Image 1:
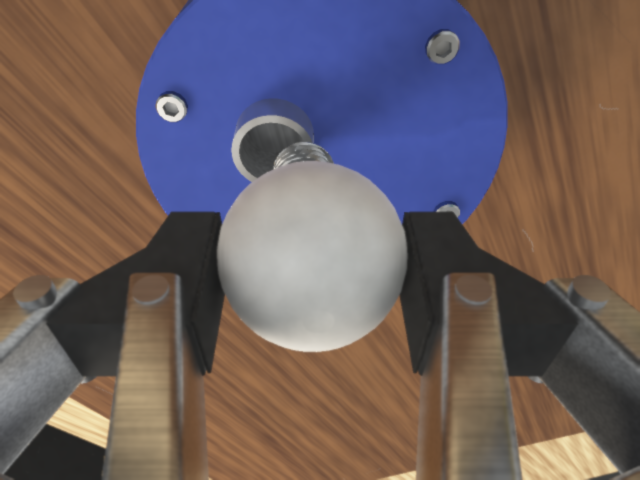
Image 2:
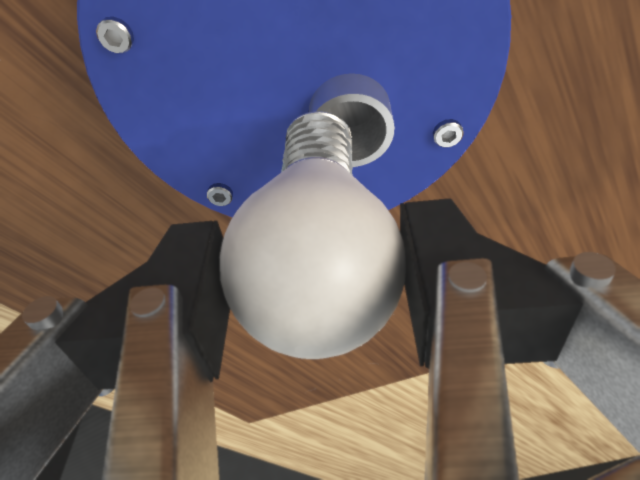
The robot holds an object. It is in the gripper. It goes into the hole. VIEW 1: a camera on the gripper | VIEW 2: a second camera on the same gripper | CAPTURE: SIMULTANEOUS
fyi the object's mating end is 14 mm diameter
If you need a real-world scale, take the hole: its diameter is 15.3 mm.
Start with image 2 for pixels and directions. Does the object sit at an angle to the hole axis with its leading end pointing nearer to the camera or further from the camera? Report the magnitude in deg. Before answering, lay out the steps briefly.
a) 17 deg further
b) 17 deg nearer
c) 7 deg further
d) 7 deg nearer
If it were straight, the object would be seen about 34° from end-on
It's seen about 41° from end-on
Its rear end leans 41 - 34 = 7° further from the camera, so its leading end points nearer to the camera
Answer: d
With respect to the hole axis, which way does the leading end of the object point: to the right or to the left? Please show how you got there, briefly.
Leading end at (318, 136)
30 mm back along its center line: (313, 254)
If it were straight, that would be at (318, 242)
The difference has a component of 6.2 px to the left
At about 5.97 px/mm, that's 6.2 / 5.97 = 1.0 mm
Its rear end leans asin(1.0 / 30) = 2° that way, so its leading end points to the right
Answer: Right
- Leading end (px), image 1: (303, 169)
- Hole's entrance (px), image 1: (273, 153)
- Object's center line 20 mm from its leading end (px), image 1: (308, 217)
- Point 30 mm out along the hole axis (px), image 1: (265, 242)
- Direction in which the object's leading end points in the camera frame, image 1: [-0.06, -0.56, 0.82]
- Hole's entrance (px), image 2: (351, 133)
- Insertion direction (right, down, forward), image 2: [0.01, -0.73, 0.68]
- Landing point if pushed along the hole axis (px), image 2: (318, 127)
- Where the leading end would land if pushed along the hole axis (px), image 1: (303, 161)
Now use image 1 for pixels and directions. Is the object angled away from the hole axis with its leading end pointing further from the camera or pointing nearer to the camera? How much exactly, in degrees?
7 deg further
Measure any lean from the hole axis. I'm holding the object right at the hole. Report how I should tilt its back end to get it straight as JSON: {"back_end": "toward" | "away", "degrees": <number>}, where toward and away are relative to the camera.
{"back_end": "away", "degrees": 7}
